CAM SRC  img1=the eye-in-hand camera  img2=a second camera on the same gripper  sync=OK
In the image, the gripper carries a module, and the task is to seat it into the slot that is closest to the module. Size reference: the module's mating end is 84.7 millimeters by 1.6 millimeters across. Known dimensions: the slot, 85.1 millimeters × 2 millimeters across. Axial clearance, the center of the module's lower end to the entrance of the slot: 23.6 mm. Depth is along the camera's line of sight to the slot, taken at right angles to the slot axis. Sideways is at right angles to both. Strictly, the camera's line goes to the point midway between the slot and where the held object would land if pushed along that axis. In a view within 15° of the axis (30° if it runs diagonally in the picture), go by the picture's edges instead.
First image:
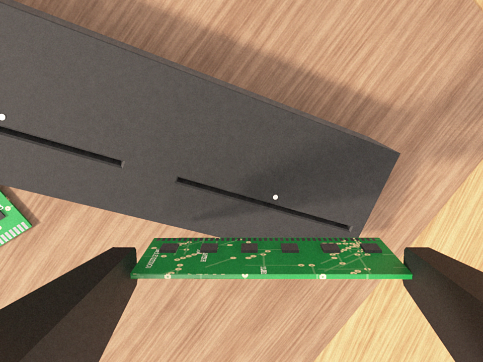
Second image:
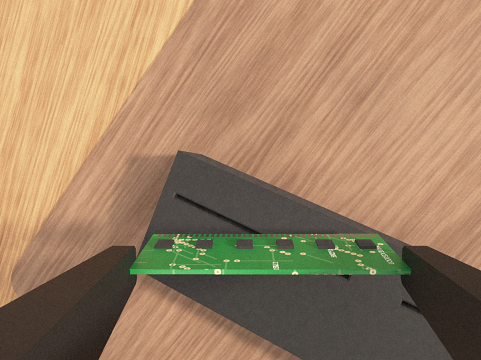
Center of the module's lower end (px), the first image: [266, 239]
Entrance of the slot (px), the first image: [271, 206]
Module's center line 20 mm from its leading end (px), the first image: [268, 257]
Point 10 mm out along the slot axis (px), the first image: [279, 216]
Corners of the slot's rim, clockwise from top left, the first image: [182, 178], [348, 226], [346, 229], [180, 183]
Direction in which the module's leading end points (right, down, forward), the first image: [0.02, -0.18, 0.98]
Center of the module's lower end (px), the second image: [265, 235]
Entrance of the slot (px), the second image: [256, 233]
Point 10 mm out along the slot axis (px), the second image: [249, 236]
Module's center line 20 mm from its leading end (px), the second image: [267, 253]
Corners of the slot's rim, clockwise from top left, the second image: [178, 194], [345, 273], [343, 278], [176, 198]
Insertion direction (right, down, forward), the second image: [0.30, 0.01, 0.95]
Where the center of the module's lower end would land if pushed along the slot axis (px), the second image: [279, 230]
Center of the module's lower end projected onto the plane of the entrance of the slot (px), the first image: [248, 213]
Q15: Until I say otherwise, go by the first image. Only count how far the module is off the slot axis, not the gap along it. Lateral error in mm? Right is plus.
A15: -9.6 mm
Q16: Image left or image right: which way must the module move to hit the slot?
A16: Image right
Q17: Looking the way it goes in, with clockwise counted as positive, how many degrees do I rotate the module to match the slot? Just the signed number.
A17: +22
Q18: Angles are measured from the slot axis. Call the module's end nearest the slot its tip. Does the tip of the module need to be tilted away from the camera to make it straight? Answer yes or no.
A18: no
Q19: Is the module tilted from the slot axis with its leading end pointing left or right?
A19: Right
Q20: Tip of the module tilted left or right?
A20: Right
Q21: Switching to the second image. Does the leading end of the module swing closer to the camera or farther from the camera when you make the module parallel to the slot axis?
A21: Closer
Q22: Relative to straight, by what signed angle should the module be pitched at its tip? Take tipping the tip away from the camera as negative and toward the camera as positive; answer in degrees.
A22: +11°
